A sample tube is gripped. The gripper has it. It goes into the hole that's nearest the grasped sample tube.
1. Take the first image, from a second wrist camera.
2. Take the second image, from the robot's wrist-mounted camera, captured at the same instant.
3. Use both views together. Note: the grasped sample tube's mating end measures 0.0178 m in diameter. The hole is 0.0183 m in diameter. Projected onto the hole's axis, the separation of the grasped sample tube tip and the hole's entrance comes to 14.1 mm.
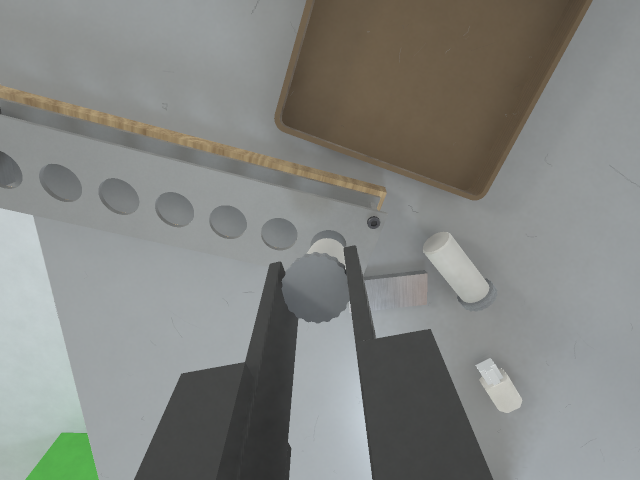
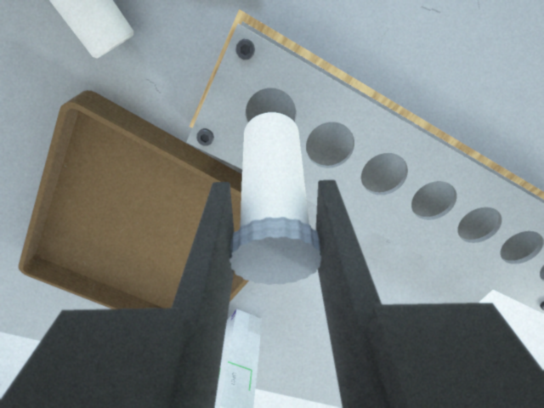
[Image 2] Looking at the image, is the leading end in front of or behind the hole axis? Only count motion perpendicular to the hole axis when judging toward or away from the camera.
behind
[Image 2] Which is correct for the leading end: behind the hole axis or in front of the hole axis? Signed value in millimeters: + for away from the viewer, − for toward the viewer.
2.6
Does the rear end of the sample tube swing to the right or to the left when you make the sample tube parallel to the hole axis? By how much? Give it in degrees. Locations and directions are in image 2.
left, 1.2 degrees
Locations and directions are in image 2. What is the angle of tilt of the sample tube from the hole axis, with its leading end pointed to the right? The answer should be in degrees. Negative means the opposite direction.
-1.2
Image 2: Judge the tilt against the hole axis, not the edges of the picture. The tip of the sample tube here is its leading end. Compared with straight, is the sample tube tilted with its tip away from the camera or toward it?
It's tilted with its tip toward the camera.
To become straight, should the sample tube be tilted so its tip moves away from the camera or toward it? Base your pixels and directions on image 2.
It should be tilted so its tip moves away from the camera.
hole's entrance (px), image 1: [328, 246]
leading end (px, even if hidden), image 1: [327, 256]
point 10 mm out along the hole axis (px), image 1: [328, 256]
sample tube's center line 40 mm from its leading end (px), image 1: [318, 282]
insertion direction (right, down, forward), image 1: [0.00, -0.49, 0.87]
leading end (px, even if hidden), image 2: [271, 133]
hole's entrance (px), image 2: [270, 114]
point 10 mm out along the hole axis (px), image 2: [270, 122]
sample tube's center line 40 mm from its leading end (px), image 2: [274, 233]
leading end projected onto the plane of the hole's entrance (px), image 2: [271, 121]
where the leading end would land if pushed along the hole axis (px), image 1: [326, 241]
